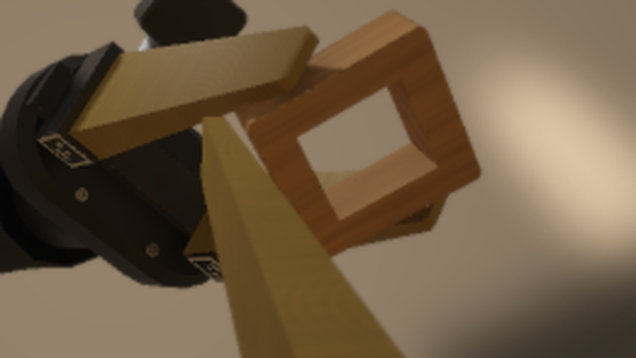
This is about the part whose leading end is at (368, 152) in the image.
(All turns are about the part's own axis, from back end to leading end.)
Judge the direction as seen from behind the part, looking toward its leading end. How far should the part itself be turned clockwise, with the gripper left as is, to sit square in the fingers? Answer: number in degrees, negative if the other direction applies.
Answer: 16
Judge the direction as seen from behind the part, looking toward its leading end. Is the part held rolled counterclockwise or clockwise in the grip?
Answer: counterclockwise
